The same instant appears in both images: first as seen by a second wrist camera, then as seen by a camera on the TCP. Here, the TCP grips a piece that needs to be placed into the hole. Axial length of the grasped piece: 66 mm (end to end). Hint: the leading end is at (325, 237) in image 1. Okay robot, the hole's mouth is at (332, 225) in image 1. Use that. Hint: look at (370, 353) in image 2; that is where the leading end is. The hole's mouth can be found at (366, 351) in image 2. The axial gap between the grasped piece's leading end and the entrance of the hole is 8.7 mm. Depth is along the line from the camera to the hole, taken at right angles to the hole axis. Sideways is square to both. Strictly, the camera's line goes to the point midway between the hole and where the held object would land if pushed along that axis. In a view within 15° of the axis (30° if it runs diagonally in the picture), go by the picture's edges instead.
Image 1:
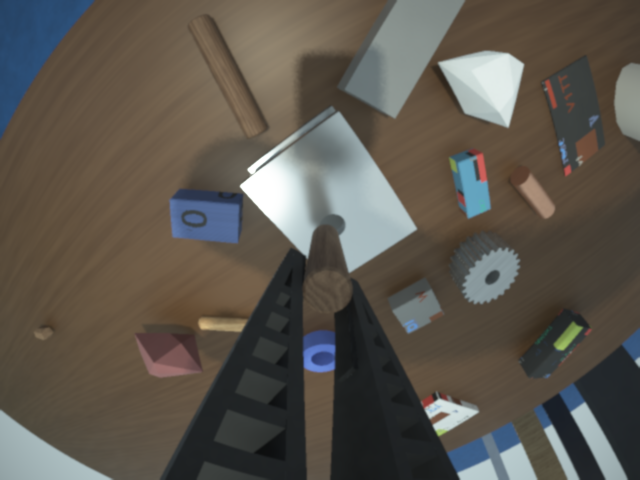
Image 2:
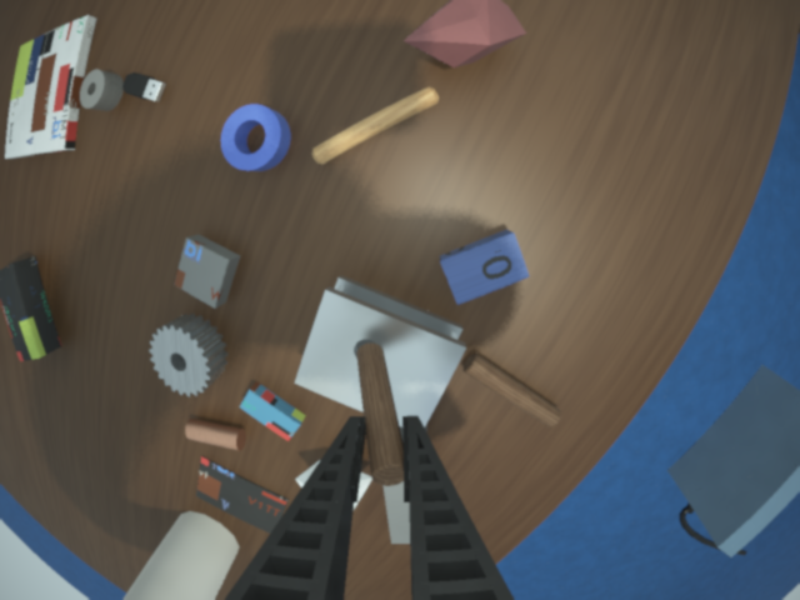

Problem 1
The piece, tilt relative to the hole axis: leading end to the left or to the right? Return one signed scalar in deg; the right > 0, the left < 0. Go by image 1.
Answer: 1.0
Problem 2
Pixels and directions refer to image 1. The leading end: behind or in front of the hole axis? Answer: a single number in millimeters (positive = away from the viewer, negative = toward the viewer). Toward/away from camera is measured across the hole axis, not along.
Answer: 0.2
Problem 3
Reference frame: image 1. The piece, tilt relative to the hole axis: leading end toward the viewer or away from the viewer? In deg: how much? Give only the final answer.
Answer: 19.1 degrees away
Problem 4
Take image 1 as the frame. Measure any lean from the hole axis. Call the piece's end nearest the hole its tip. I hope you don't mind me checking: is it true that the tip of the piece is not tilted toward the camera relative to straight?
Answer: Yes
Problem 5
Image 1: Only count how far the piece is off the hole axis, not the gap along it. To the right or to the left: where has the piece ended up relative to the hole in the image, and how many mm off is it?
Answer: To the left, 4.4 mm
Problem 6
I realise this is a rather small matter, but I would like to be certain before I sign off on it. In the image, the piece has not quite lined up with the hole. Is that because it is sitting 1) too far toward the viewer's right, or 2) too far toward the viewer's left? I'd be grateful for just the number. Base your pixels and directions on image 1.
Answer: 2
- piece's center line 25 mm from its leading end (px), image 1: (325, 250)
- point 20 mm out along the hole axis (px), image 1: (338, 248)
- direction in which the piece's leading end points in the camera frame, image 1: [0.01, -0.20, 0.98]
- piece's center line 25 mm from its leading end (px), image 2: (376, 390)
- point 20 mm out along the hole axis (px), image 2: (358, 370)
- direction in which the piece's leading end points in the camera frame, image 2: [-0.16, -0.48, 0.86]
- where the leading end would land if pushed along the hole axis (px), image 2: (373, 345)
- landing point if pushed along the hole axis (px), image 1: (323, 228)
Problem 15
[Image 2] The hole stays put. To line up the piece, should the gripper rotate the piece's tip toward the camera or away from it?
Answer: Rotate the tip 7.4° away from the camera.
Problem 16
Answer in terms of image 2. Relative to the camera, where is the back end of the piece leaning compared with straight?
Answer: Away from the camera
